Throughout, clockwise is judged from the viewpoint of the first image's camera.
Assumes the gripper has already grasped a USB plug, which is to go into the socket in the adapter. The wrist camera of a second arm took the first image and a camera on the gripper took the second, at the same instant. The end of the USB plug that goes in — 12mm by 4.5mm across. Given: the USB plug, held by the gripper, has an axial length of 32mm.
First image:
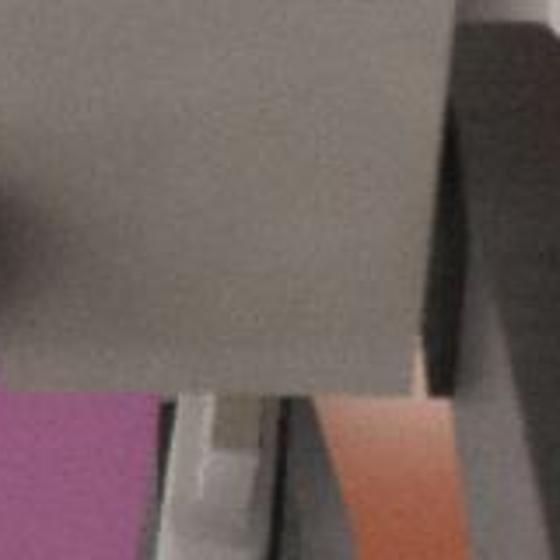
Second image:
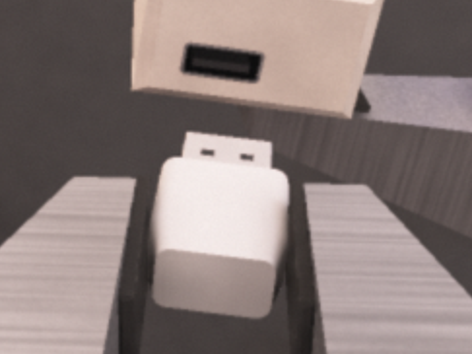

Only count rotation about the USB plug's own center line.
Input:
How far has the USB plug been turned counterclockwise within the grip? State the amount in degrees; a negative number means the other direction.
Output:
5

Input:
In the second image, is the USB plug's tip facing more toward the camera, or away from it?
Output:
Away

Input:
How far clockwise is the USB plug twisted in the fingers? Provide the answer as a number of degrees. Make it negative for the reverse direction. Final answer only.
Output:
-5
